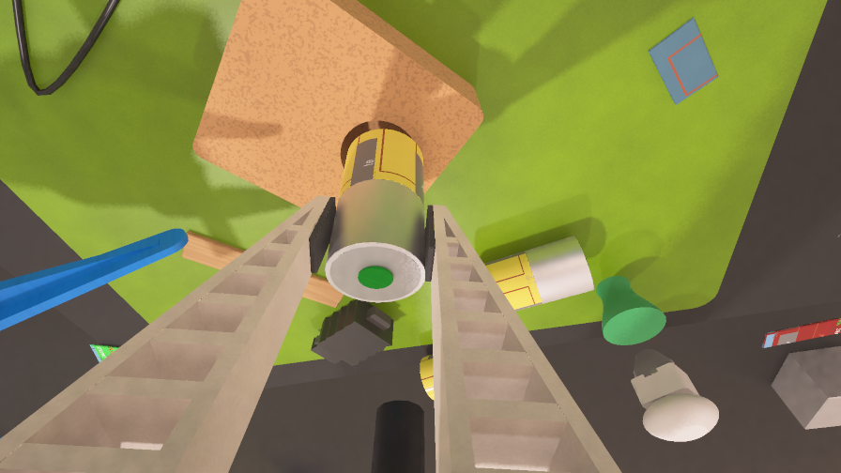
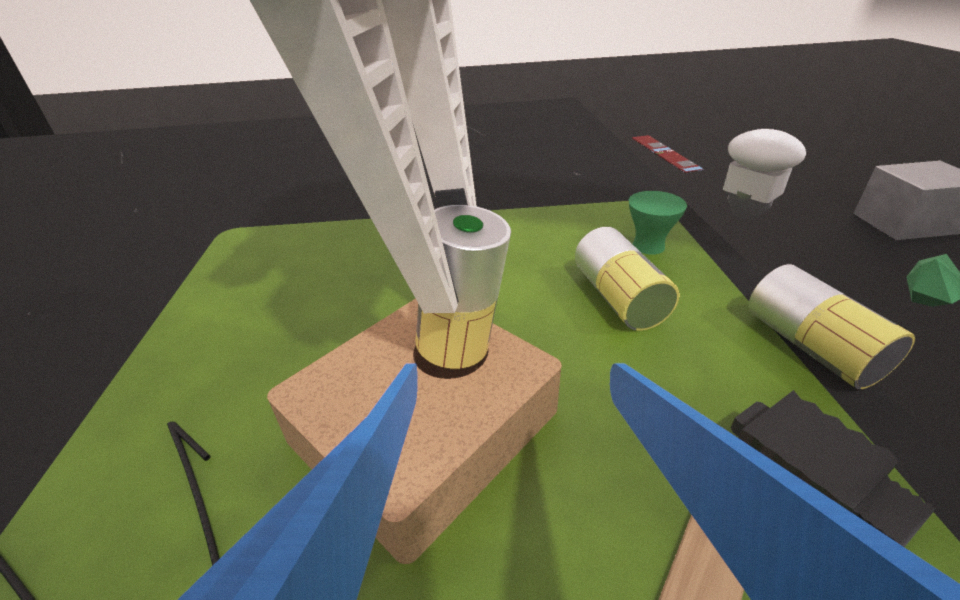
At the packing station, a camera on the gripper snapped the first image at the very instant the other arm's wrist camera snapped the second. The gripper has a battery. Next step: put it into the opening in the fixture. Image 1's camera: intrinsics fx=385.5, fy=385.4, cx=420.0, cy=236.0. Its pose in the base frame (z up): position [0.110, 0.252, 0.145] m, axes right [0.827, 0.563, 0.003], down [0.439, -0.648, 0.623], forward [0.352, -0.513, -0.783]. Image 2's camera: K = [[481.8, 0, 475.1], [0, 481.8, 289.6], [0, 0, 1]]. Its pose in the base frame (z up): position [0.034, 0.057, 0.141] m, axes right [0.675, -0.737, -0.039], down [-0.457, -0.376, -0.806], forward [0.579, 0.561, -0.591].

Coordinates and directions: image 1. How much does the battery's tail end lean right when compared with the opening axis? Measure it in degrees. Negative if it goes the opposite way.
2
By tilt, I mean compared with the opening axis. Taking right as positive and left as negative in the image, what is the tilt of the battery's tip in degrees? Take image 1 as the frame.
-2°
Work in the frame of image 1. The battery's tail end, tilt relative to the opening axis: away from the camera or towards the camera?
away
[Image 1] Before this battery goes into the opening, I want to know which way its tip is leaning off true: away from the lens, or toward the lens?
Toward the lens
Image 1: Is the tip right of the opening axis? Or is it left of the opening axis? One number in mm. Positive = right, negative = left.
2.7
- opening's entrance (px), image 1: (379, 158)
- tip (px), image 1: (385, 161)
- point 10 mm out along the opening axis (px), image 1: (377, 169)
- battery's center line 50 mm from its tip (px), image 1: (377, 250)
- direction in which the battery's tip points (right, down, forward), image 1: [-0.01, -0.74, 0.67]
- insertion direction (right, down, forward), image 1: [0.00, -0.62, 0.78]
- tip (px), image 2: (452, 342)
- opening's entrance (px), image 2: (450, 351)
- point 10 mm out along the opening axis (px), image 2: (449, 334)
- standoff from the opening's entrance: 2.9 mm
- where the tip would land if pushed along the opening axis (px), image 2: (452, 346)
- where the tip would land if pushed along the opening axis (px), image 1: (385, 158)
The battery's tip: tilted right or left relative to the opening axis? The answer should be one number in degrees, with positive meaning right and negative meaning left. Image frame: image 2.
-9
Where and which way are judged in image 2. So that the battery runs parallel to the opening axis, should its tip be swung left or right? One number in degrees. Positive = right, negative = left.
9
